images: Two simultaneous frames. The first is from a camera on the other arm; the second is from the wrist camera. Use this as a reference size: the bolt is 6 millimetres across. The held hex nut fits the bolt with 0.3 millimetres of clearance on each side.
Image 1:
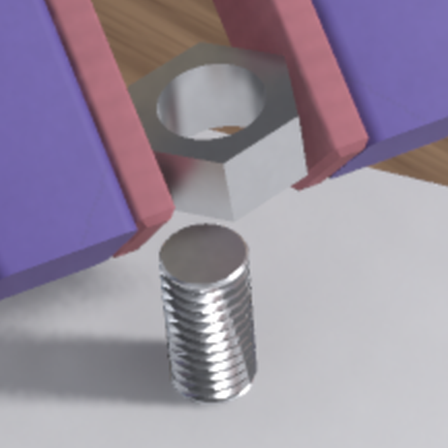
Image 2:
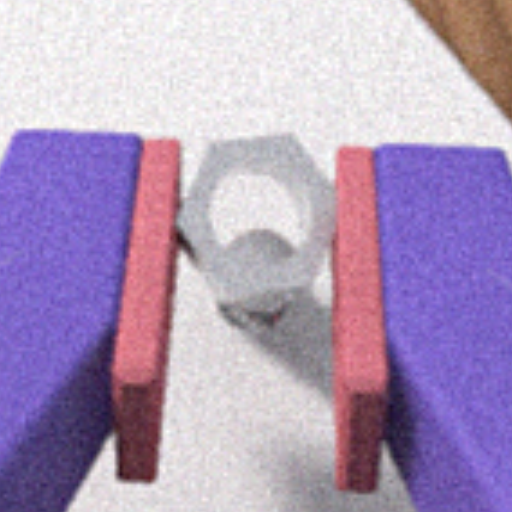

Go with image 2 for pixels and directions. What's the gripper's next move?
Swing the held hex nut's top 4° left and 2° toward the top of the picture, pivoting on its leading end. Move the held hex nut 1.1 mm right and 1.5 mm toward the bottom of the picture. Then guide it straight on.
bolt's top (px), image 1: x=203, y=253
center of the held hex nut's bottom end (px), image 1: x=223, y=162
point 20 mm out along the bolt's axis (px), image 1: x=182, y=11
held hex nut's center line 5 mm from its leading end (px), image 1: x=211, y=102
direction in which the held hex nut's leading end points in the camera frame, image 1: [0.18, 0.66, 0.73]
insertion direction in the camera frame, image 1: [0.10, 0.67, 0.74]
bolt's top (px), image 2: x=260, y=269
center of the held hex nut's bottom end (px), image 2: x=251, y=223
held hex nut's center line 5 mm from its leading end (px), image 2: x=261, y=212
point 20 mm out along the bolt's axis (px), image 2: x=280, y=213
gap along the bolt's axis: 8.6 mm
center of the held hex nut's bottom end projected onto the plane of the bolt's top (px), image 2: x=244, y=246
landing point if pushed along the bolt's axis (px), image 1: x=230, y=261
